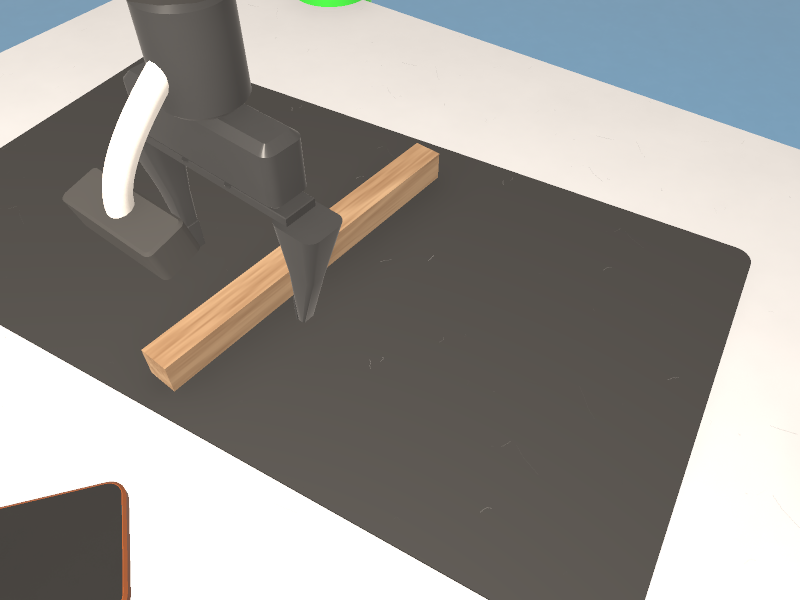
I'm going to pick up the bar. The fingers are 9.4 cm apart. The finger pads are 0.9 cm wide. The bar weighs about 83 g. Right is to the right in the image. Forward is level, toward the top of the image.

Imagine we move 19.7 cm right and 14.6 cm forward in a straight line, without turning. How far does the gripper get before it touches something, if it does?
All the way
